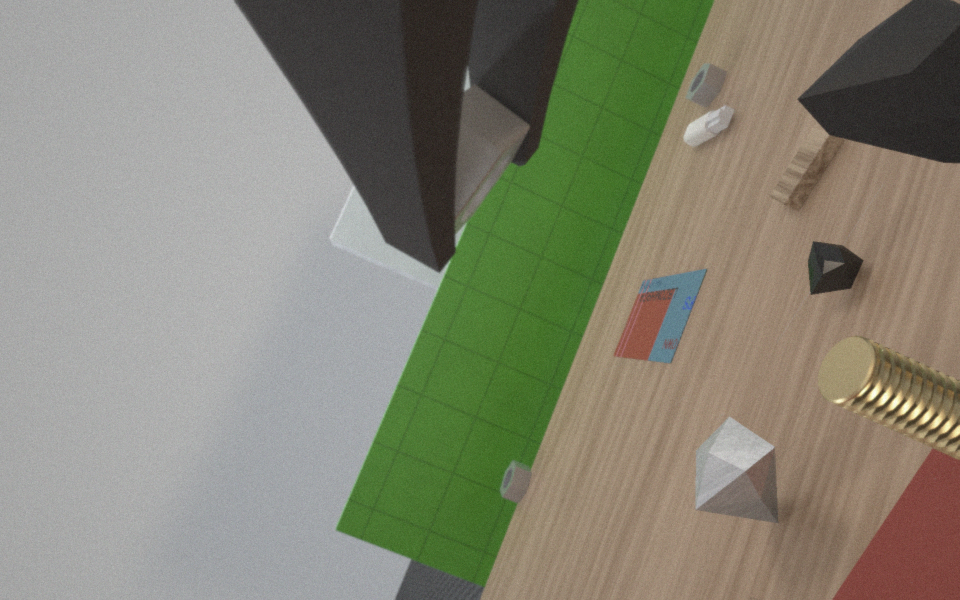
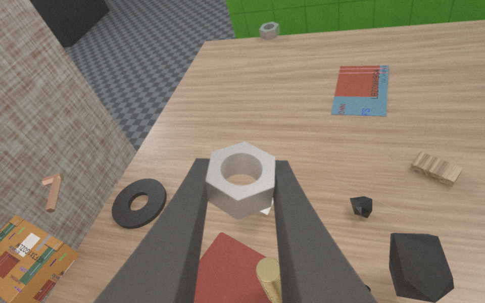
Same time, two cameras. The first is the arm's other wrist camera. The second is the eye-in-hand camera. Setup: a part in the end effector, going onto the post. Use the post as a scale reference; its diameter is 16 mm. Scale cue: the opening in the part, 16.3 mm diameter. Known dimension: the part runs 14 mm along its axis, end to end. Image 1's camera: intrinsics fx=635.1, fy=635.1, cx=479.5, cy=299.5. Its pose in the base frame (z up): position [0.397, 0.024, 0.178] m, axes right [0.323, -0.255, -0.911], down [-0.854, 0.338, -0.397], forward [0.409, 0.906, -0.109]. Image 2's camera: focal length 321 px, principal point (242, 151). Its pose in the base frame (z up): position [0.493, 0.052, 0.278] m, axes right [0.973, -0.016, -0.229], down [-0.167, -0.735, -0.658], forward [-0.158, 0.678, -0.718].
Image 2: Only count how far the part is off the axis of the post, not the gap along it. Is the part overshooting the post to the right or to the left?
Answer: right

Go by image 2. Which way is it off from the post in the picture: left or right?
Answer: Right

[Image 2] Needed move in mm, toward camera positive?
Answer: -1.6 mm

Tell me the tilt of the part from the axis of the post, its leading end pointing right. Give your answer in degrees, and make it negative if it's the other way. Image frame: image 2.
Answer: -14
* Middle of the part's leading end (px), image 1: (485, 188)
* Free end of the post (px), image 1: (843, 368)
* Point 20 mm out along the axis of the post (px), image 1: (762, 331)
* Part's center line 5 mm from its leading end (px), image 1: (465, 173)
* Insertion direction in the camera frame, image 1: [0.91, 0.40, 0.11]
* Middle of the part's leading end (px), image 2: (241, 189)
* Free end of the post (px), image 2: (268, 268)
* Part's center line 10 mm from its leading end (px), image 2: (241, 174)
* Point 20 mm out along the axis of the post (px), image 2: (261, 254)
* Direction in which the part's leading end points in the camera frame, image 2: [-0.02, 0.68, 0.74]
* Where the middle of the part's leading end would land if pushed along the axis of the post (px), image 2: (273, 269)
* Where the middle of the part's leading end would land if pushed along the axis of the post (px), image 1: (847, 353)

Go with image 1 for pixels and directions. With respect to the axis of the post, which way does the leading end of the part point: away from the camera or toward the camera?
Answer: Toward

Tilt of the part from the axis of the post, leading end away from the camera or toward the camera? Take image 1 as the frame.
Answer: Toward
